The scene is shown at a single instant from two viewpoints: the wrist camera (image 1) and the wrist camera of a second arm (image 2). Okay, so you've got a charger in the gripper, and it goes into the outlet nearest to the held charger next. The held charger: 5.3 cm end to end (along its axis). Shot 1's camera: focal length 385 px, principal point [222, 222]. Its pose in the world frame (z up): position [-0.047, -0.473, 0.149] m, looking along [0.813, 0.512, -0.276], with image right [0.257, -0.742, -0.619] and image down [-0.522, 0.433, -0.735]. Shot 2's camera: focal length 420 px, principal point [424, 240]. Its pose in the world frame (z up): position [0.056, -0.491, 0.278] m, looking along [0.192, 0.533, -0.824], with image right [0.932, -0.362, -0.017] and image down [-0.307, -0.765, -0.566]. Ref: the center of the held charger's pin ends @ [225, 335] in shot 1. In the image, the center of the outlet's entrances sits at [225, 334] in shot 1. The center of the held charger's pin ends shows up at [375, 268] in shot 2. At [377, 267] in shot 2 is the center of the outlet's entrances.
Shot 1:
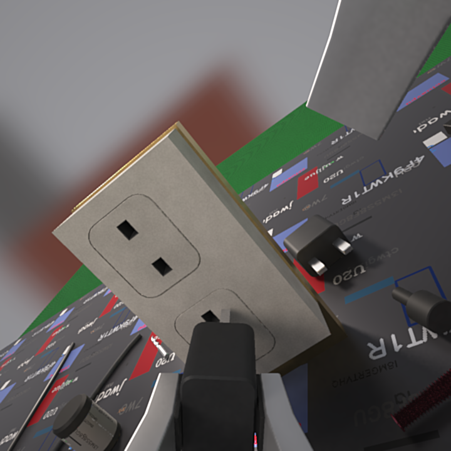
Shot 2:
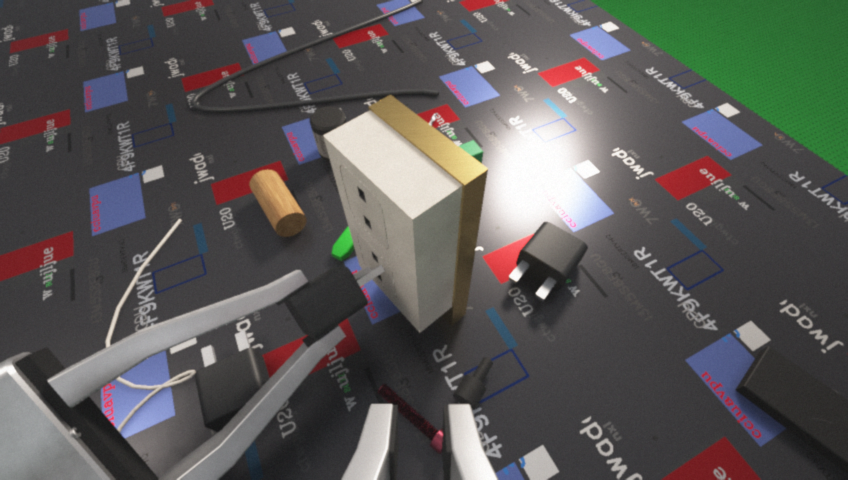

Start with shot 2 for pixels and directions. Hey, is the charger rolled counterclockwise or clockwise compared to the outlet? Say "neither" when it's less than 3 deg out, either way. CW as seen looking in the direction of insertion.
clockwise

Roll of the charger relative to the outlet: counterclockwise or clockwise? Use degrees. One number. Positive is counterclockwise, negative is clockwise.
-39

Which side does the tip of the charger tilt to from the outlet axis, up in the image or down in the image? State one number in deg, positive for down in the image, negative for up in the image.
3

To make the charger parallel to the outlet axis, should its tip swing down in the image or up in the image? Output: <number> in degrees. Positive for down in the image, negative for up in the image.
-3

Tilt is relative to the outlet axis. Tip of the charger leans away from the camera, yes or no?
Yes

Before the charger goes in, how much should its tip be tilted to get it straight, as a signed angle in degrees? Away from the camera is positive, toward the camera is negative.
-4°

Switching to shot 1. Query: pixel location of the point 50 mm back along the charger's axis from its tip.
[218, 417]

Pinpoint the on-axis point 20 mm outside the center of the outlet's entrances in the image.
[225, 363]

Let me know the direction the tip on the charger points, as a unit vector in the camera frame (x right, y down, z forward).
[0.05, -0.28, 0.96]

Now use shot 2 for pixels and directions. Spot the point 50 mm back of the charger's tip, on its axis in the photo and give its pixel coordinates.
[302, 315]

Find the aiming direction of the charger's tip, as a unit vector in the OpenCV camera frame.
[0.76, -0.49, 0.43]

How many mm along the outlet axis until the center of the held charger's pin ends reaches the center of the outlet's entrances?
1.1 mm

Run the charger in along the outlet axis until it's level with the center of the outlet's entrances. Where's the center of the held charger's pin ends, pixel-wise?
[377, 267]

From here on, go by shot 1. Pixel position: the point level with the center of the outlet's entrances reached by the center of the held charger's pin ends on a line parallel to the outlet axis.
[225, 334]

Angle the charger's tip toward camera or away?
toward

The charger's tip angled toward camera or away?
away
